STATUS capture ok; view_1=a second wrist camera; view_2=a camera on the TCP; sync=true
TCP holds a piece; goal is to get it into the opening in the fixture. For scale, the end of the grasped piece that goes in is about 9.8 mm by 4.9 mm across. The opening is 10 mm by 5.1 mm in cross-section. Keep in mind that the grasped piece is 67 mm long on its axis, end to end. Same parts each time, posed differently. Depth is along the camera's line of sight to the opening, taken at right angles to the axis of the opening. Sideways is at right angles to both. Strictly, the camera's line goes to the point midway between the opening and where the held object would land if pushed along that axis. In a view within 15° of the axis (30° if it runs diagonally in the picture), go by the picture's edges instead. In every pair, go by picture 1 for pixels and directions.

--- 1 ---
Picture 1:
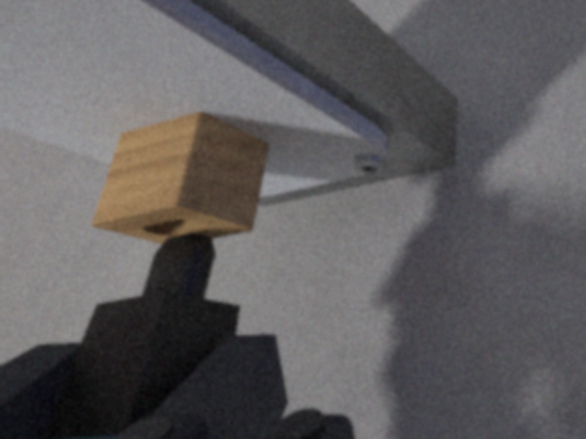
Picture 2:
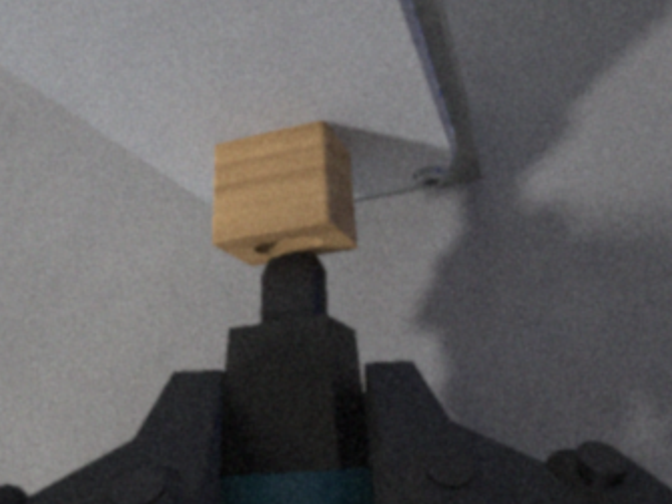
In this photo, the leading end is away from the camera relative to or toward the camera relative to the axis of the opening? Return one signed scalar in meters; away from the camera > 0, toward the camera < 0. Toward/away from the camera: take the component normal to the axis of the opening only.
0.002
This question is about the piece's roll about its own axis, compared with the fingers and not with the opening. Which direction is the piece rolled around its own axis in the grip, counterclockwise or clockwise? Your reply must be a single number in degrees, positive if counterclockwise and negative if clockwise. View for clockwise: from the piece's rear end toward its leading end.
24
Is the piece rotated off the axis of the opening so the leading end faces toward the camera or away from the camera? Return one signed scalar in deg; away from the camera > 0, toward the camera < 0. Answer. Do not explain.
1

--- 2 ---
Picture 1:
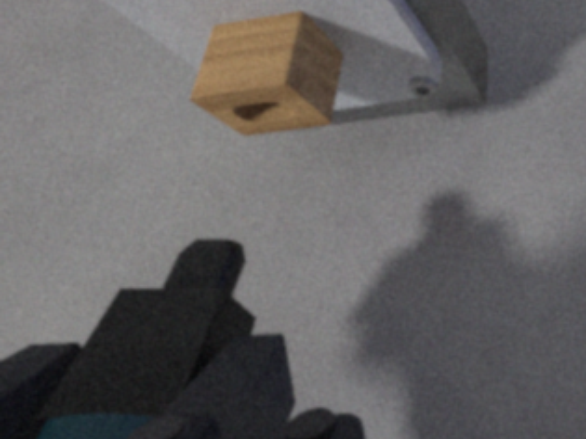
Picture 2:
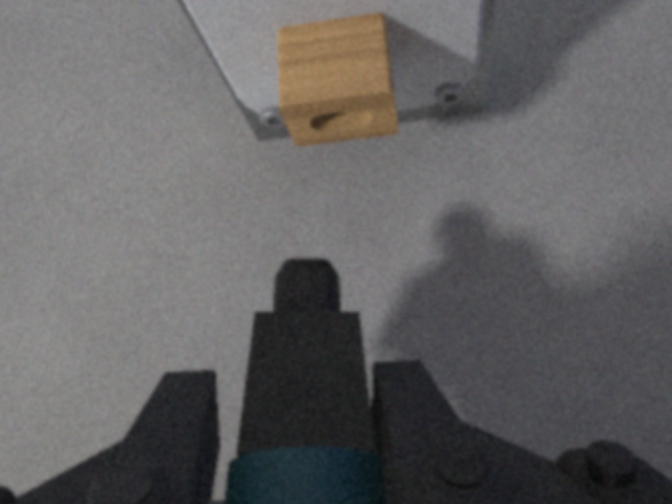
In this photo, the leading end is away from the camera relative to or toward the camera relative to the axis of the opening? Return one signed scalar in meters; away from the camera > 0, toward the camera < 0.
0.009
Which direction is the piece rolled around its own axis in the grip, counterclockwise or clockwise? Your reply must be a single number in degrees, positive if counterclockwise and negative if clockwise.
0
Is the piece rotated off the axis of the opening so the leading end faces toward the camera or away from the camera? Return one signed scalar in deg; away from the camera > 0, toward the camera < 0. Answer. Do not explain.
8

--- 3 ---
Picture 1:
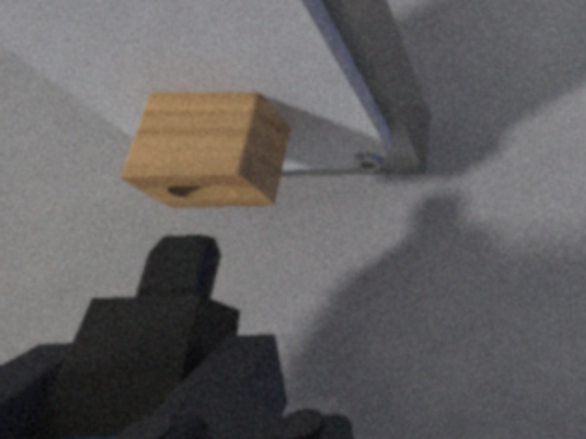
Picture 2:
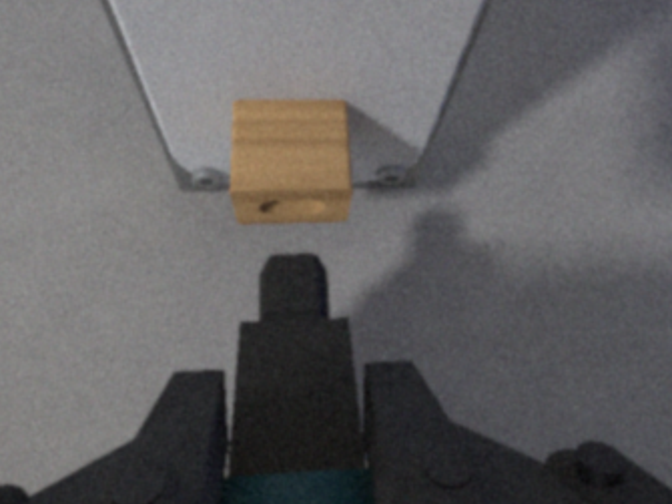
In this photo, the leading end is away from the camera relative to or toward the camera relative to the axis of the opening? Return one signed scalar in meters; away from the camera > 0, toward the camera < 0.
0.000
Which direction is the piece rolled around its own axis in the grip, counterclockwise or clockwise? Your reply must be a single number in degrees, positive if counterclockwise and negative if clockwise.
0
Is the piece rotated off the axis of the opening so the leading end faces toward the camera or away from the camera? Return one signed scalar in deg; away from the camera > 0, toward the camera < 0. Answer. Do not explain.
0
